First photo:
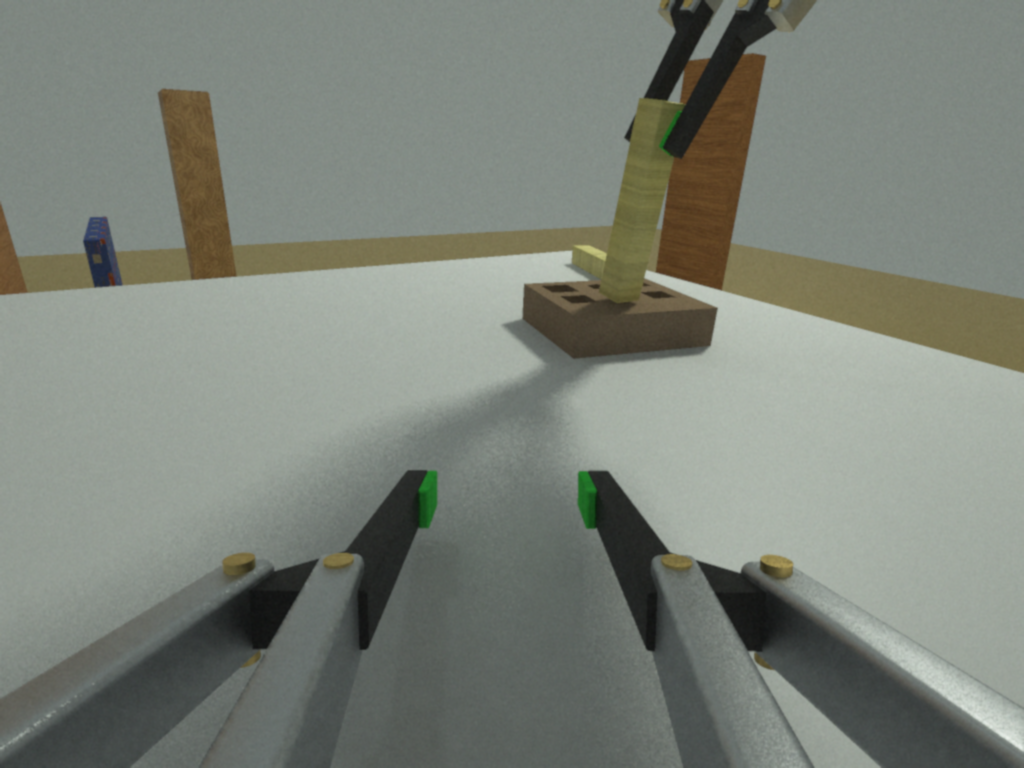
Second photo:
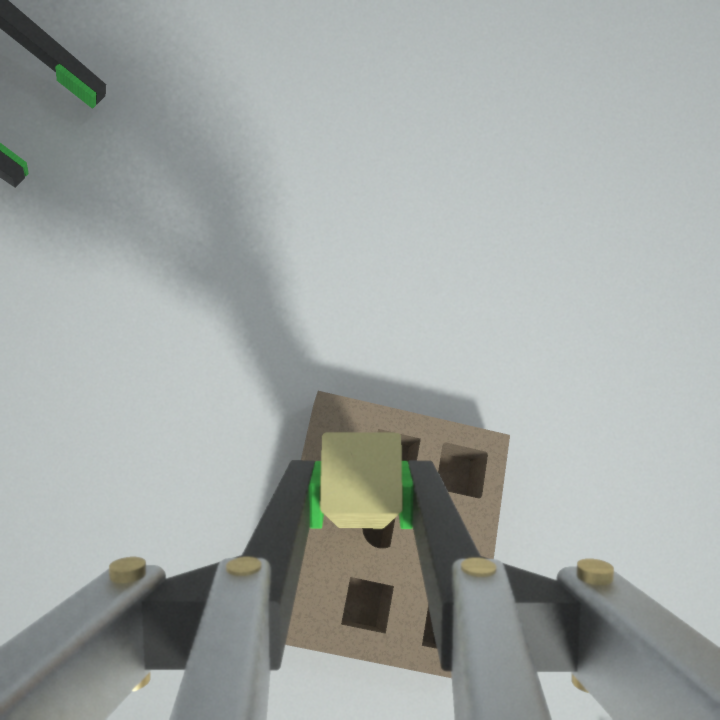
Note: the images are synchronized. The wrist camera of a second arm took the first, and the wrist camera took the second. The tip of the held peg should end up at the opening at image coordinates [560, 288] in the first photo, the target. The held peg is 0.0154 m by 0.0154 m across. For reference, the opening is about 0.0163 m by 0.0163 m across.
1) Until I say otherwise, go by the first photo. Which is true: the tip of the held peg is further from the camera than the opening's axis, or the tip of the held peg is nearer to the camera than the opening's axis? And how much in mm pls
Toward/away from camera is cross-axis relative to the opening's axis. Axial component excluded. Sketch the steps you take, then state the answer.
The first photo: tip at [618, 296], opening at [560, 288]
The second photo: tip at [361, 503], opening at [462, 470]
Let g be the gap along the axis, d the offset away from the first photo's camera, and s the offset to the right in the first photo
s ≈ 31.6 mm
In the first photo it looks -2.0 mm out along the axis: 0.97 g + 0.23 d - 0.01 s = -2.0
In the second photo it looks -2.8 mm across the axis (down is positive): 0.89 d + 0.46 s = -2.8
Solving: g = 2.9 mm, d = -19.5 mm
Answer: Nearer, 19.5 mm

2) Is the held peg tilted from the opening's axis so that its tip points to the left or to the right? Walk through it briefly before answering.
Tip at [618, 296]
50 mm back along its center line: [641, 197]
If it were straight, that would be at [630, 195]
The difference has a component of 10.1 px to the right
At about 2.11 px/mm, that's 10.1 / 2.11 = 4.8 mm
Its rear end leans asin(4.8 / 50) = 6° that way, so its tip points to the left
Answer: Left

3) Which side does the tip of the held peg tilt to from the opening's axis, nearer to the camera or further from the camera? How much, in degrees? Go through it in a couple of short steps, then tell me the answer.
If it were straight, the held peg would be seen about 76° from end-on
It's seen about 71° from end-on
Its rear end leans 76 - 71 = 5° nearer to the camera, so its tip points further from the camera
Answer: Further, 5 degrees

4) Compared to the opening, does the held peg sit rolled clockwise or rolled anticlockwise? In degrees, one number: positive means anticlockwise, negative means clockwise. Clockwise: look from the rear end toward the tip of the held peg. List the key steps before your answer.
Across its tip, its midline runs from [607, 297] to [629, 294]
Matched to the opening, that would run from [605, 296] to [631, 295]
So it's rolled about 11° anticlockwise
Answer: +11

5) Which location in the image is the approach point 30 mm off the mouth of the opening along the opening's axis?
[564, 233]

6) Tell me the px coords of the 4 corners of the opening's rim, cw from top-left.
[541, 285], [567, 284], [579, 291], [552, 292]

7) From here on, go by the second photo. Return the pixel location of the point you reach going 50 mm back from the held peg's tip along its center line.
[361, 490]

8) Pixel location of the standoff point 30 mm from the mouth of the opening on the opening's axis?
[490, 458]

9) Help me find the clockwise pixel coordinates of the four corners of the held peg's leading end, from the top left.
[337, 479], [384, 479], [385, 528], [337, 528]

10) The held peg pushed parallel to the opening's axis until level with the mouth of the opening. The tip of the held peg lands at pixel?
[360, 504]

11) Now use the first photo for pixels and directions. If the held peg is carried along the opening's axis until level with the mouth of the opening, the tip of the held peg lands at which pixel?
[618, 301]

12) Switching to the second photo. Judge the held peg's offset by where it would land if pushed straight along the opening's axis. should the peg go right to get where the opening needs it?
yes

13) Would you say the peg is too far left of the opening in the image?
Yes
